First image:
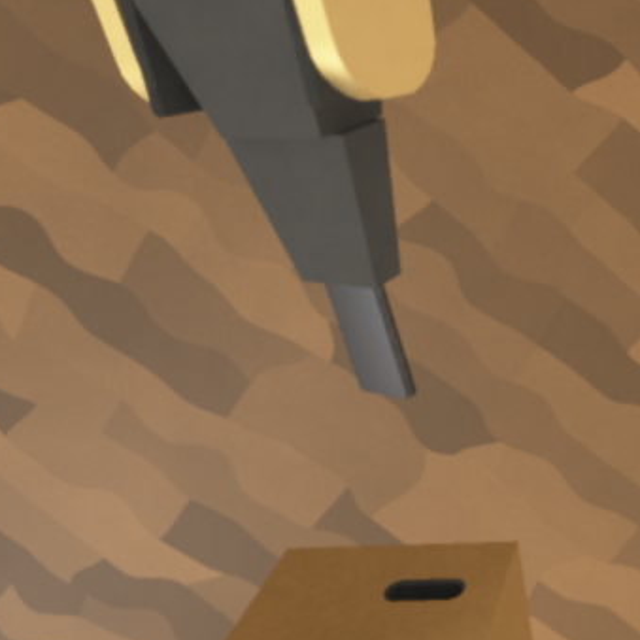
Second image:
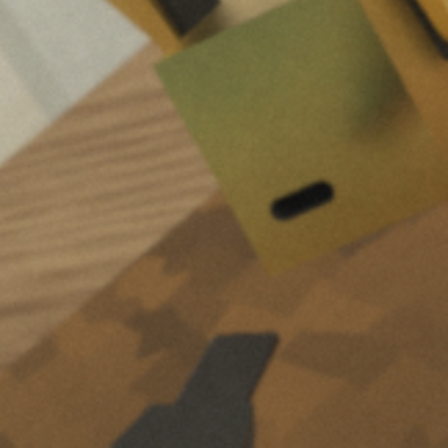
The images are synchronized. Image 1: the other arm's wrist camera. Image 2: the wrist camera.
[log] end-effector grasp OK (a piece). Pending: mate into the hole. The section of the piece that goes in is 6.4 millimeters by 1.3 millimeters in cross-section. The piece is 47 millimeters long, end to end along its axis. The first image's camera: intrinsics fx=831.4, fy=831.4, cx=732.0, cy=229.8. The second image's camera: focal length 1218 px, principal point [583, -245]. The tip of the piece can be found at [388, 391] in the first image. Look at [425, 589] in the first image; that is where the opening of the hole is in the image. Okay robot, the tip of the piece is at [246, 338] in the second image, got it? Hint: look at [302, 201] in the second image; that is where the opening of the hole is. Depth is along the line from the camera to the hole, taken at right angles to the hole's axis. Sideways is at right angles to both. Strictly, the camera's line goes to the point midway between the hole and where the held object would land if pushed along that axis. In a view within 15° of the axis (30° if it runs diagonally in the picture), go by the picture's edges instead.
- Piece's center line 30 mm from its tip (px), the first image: [284, 70]
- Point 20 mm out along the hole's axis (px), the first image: [389, 418]
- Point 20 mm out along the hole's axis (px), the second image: [232, 310]
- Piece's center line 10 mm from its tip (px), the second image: [210, 405]
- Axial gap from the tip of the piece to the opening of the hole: 2.1 cm
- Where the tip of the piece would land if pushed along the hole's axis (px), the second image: [318, 217]
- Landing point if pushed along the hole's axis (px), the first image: [425, 571]
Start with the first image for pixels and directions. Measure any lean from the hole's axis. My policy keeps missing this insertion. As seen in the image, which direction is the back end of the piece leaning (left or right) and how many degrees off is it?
Left, 5 degrees
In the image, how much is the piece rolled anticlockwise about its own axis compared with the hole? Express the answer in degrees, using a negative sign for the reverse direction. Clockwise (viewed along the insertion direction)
-23
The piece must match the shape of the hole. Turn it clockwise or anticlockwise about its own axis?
Anticlockwise
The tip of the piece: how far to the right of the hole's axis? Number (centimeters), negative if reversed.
0.0
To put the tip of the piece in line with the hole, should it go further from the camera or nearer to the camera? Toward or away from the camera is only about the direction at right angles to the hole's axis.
Nearer
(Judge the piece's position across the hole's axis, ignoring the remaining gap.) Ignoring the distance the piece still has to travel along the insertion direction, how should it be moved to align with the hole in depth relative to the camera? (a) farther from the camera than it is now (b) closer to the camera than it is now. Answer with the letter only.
b
